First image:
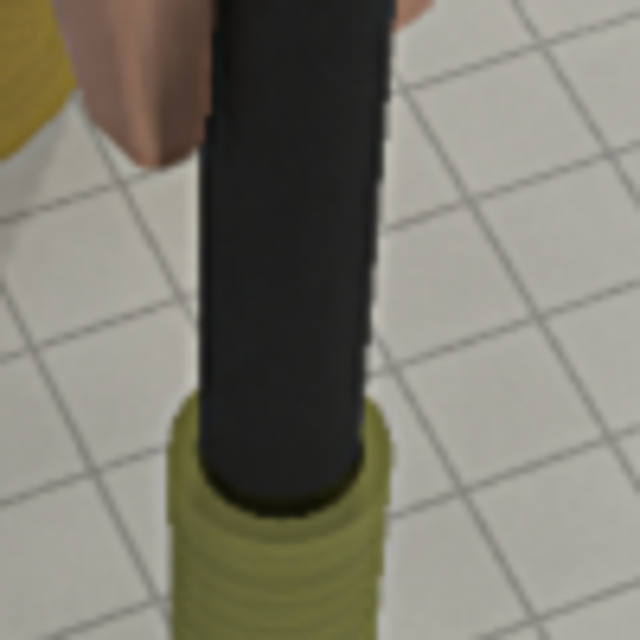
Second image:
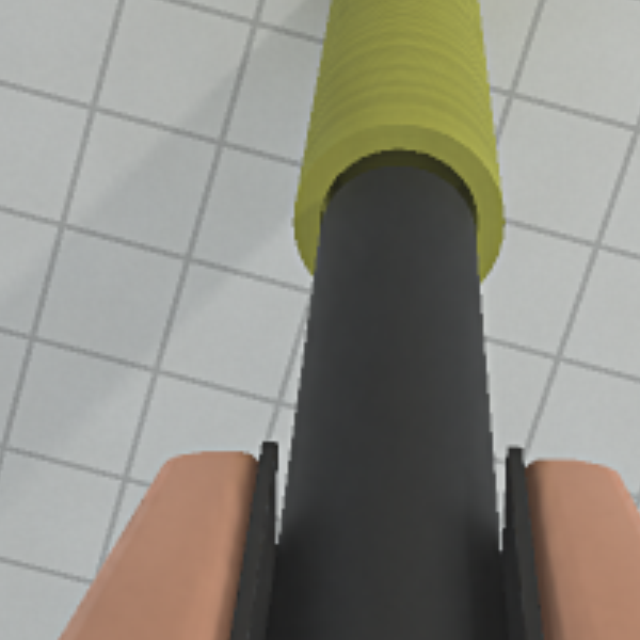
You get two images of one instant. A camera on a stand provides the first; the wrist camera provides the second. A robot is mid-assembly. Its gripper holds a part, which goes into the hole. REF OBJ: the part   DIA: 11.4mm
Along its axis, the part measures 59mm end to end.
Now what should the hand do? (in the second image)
It's lined up and straight, so guide it straight in.
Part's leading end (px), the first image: [280, 429]
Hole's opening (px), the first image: [280, 449]
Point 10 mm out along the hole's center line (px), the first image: [283, 364]
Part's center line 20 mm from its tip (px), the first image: [288, 248]
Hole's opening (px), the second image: [399, 223]
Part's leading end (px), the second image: [397, 238]
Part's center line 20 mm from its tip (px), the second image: [393, 395]
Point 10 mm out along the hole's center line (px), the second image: [397, 291]
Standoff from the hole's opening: 2 mm
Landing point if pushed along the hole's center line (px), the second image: [398, 222]
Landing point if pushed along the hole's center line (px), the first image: [279, 449]
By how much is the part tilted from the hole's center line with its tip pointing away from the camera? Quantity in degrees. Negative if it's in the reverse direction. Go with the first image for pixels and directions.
0
